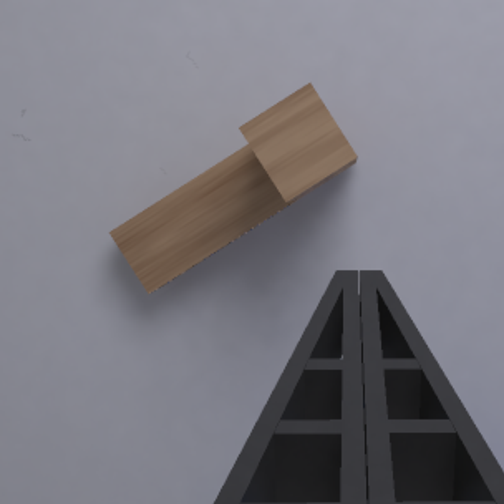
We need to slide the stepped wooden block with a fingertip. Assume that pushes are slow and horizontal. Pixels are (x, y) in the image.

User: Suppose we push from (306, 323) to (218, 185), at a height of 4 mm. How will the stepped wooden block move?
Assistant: It slides, and turns clockwise by about 35° (seen from above).
